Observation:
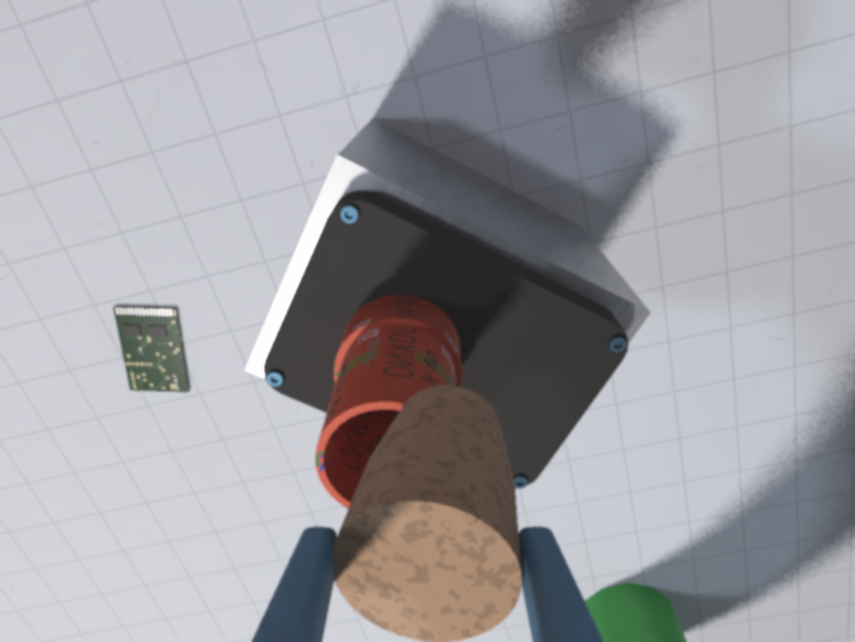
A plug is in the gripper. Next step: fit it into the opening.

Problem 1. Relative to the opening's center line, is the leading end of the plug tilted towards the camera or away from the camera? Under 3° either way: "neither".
neither

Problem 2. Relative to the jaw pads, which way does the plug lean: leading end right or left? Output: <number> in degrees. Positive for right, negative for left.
7.4

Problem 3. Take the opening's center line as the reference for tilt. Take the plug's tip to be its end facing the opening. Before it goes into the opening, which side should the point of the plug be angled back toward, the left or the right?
It should be angled back toward the left.

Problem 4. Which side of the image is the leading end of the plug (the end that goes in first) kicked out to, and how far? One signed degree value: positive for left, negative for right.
-6.5°

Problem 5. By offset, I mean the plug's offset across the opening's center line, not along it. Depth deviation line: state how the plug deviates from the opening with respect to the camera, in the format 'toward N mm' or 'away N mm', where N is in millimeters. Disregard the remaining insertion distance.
toward 12.3 mm

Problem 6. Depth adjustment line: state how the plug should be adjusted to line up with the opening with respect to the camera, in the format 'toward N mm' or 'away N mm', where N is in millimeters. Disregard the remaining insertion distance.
away 12.3 mm
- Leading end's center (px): [448, 429]
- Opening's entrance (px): [387, 463]
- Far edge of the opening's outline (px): [386, 513]
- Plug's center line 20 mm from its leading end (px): [438, 492]
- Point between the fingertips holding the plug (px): [427, 545]
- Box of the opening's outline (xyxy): [323, 409, 451, 513]
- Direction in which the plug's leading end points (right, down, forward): [0.13, -0.43, 0.90]
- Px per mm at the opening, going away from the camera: 3.5
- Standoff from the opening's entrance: 2.9 mm
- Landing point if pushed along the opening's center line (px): [448, 421]
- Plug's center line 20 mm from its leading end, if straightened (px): [450, 490]
